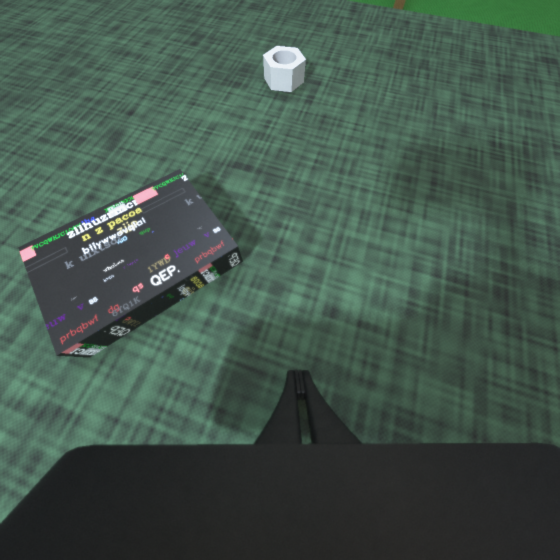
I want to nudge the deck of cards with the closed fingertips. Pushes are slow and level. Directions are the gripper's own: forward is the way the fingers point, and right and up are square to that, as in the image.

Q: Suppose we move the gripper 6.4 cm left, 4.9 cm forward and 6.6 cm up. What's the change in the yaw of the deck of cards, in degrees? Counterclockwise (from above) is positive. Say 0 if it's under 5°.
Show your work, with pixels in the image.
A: The push goes from (298, 373) to (193, 234).
In the image, it goes mostly up.
The center of mass is at (138, 254). Projected to the push's height, it's at (144, 259).
The push's line passes right of the center of mass.
Pushing up, right of the center of mass, turns it counterclockwise.
Answer: 27
